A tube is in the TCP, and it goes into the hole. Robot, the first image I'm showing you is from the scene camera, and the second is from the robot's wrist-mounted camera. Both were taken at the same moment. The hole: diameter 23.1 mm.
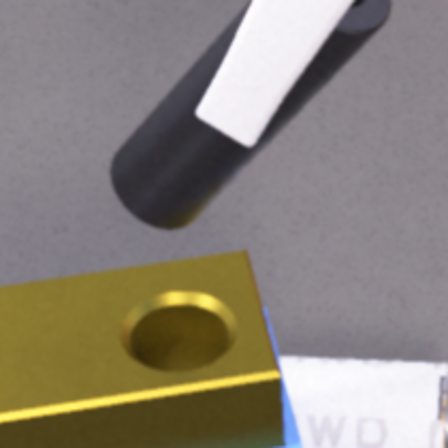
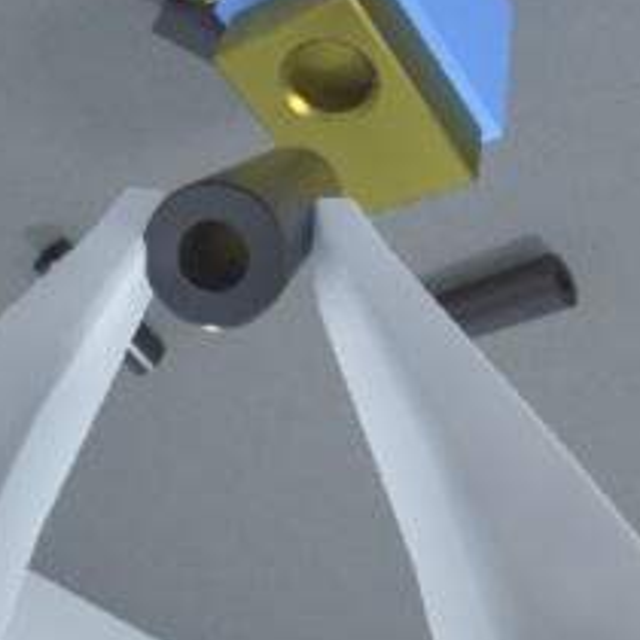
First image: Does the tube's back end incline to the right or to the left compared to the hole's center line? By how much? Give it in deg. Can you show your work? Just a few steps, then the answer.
Tip at [157, 184]
20 mm back along its center line: [198, 139]
If it were straight, that would be at [150, 113]
The difference has a component of 45.6 px to the right
At about 4.69 px/mm, that's 45.6 / 4.69 = 9.7 mm
Its back end leans asin(9.7 / 20) = 29° that way, so its tip points to the left
=> 29° right

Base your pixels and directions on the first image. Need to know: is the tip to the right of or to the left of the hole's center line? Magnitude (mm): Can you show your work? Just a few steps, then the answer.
Tip at [157, 184], hole at [178, 331]
Gap along the axis ≈ 43.4 mm
Pushed straight in, it lands at [170, 327]
Its miss has a component of 7.6 px to the left
Scale that way ≈ 4.34 px/mm
Offset = 7.6 / 4.34 = 1.8 mm
=> 1.8 mm left

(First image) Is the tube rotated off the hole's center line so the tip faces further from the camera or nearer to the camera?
Further

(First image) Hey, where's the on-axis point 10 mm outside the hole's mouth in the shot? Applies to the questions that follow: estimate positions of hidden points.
[176, 299]

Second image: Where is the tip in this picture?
[292, 194]

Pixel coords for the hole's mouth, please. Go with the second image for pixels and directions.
[328, 82]

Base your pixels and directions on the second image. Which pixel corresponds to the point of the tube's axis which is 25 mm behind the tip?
[275, 207]

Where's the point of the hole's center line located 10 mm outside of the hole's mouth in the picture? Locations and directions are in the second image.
[321, 104]

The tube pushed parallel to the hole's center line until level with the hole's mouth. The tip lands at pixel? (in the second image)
[326, 89]
